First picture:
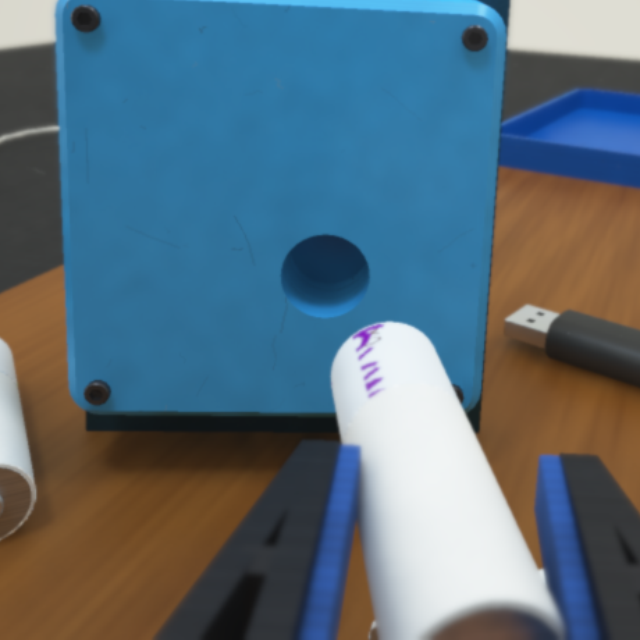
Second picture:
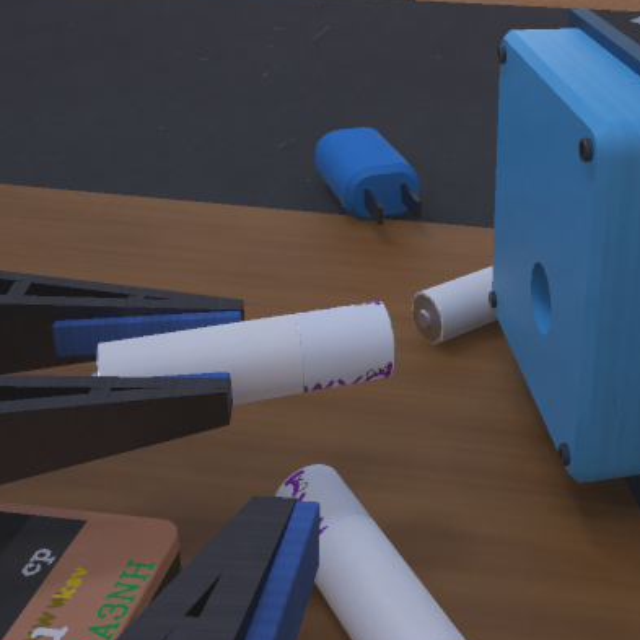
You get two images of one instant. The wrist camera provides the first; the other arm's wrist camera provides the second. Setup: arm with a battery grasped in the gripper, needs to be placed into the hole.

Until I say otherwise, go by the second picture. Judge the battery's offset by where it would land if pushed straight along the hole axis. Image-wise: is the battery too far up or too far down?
Too far down
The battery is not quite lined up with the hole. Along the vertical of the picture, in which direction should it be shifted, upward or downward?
Upward
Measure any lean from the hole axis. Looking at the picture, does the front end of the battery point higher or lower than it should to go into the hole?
higher
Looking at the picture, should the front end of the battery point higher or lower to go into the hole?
lower
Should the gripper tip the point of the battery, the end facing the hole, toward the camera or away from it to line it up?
Toward the camera
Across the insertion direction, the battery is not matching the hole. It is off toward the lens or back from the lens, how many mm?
Toward the lens, 8 mm.
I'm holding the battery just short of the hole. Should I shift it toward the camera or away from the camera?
I should shift it away from the camera.
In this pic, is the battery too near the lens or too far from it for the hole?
Too near
